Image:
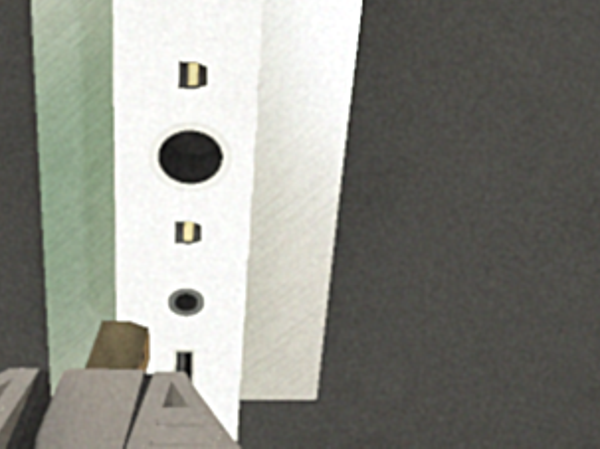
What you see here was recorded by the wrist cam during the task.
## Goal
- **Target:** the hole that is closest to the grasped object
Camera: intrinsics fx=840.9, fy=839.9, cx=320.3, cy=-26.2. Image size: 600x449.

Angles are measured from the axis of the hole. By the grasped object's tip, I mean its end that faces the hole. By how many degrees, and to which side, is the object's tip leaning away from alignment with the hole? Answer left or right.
5.2 degrees, right
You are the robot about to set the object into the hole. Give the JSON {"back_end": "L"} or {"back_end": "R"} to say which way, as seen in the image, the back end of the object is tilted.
{"back_end": "L"}
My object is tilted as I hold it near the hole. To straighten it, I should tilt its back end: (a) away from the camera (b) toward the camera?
a
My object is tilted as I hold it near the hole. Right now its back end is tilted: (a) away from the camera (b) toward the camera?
b
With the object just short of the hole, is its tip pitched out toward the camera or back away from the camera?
Back away from the camera
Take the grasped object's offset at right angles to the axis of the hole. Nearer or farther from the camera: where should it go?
farther
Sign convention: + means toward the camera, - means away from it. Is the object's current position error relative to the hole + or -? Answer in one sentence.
The error is +.
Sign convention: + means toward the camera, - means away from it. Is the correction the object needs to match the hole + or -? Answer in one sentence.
The correction is -.
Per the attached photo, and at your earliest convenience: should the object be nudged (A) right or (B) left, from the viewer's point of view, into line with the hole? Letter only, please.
A
